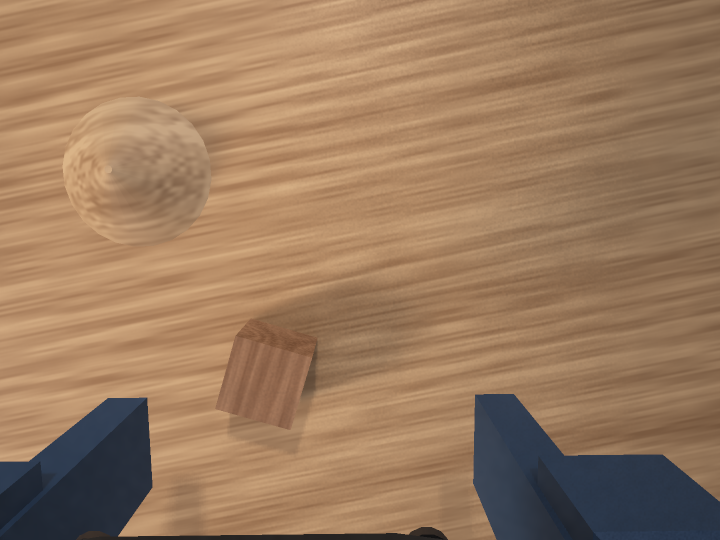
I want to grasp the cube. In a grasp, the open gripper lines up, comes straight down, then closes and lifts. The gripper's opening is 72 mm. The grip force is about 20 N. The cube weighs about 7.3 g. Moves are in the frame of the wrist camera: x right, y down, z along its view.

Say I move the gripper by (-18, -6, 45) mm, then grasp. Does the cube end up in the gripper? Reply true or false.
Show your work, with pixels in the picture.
Open fingertips: (151, 374) and (384, 372)
Their height above the table: 14 mm
Way in: clear.
The fingers overlap it by 9 mm from their tips.
Width at the pads: 28 mm
Once gripped, the pads press on it head-on.
Weight: about 7.3 g
Center of mass: (269, 371), 0 mm horizontally from the middle of where it's gripped
The pads can hold that.
Answer: true

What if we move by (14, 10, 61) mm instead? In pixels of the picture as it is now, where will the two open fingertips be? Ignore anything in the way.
(264, 412) and (477, 410)

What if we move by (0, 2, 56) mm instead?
(218, 393) and (437, 391)
